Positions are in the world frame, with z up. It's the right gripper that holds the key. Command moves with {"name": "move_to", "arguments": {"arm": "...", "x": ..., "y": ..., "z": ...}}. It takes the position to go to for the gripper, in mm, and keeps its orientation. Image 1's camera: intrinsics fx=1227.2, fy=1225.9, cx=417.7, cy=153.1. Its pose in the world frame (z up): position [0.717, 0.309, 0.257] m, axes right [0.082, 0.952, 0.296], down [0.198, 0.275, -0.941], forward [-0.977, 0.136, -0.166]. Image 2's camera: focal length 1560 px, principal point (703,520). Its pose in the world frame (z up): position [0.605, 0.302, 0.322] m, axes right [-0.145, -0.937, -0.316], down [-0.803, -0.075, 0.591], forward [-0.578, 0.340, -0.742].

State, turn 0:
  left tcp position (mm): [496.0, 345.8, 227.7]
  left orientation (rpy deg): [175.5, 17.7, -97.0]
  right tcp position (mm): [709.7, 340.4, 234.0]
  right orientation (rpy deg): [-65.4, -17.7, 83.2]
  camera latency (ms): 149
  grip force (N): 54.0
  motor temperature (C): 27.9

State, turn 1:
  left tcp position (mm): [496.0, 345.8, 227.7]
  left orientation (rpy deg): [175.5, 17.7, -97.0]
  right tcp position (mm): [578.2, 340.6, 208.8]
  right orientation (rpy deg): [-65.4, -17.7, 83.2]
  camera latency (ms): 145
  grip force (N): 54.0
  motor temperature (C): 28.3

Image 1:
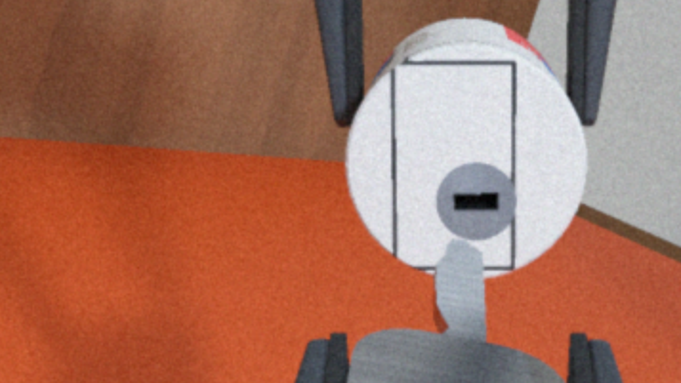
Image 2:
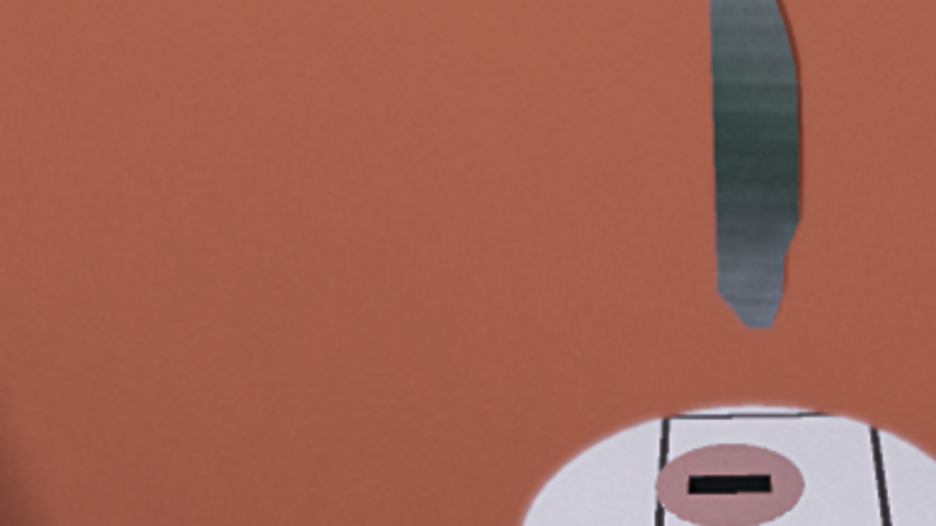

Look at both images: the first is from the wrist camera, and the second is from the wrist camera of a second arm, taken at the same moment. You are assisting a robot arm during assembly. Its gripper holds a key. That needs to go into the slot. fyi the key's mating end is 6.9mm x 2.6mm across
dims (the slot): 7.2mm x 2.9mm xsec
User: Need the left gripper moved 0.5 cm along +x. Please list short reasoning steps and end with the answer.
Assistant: Now at [496.0, 345.8, 227.7]
Move by [5.0, 0.0, 0.0]
x: 496.0 + 5.0 = 501.0
y: 345.8 + 0.0 = 345.8
z: 227.7 + 0.0 = 227.7
So: {"name": "move_to", "arguments": {"arm": "left", "x": 501.0, "y": 345.8, "z": 227.7}}
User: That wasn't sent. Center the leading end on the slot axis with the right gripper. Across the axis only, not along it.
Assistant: {"name": "move_to", "arguments": {"arm": "right", "x": 578.5, "y": 342.2, "z": 213.2}}
